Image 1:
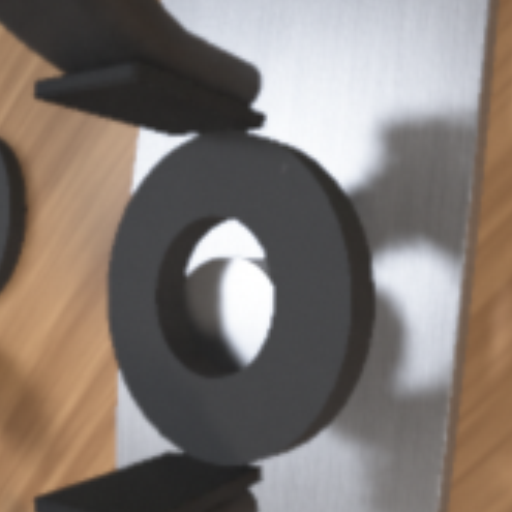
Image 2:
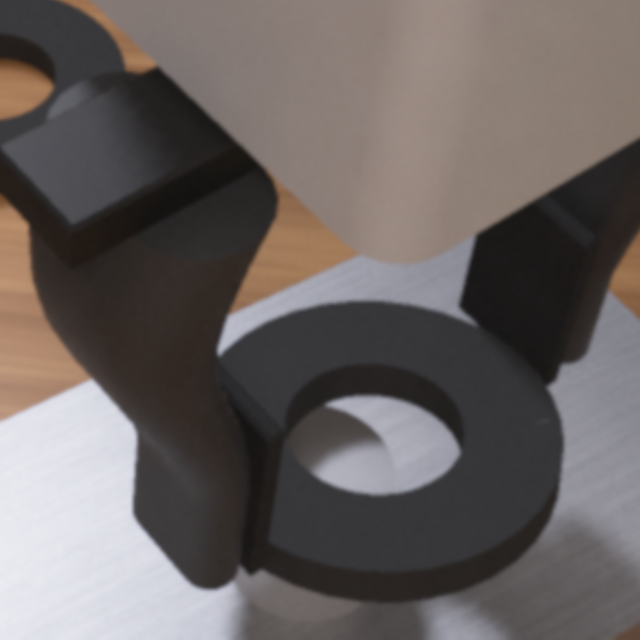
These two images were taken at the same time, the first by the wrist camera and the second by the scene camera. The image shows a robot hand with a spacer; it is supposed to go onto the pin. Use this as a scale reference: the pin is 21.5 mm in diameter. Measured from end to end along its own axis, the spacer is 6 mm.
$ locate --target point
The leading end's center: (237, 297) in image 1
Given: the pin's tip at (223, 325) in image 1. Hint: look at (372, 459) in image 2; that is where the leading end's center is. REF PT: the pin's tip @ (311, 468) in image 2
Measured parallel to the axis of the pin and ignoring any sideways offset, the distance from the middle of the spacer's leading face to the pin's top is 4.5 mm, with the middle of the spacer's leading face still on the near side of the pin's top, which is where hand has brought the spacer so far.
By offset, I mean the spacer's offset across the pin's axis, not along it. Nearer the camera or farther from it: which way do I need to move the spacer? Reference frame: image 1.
Farther from it.
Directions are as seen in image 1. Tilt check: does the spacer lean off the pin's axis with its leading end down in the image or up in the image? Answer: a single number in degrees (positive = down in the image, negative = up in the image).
1
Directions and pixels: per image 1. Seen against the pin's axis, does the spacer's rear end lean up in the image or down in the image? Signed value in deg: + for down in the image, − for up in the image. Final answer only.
-1
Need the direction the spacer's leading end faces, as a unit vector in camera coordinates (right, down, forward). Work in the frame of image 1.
[0.44, 0.04, 0.90]
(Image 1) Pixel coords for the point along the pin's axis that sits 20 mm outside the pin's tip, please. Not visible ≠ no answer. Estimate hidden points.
(133, 333)
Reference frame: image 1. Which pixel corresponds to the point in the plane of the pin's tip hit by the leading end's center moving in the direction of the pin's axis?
(255, 296)
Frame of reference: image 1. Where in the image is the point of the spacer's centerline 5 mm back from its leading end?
(214, 297)
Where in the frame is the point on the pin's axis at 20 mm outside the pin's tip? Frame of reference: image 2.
(322, 368)
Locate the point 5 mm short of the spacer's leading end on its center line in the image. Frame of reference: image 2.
(373, 432)
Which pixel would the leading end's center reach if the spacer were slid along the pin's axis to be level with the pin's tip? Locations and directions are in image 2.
(369, 480)
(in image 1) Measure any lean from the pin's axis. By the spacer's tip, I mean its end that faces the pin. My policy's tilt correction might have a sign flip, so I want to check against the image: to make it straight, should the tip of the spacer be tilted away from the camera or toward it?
The tip should be tilted away from the camera.
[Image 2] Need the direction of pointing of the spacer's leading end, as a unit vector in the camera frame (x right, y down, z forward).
[0.09, 0.78, 0.61]
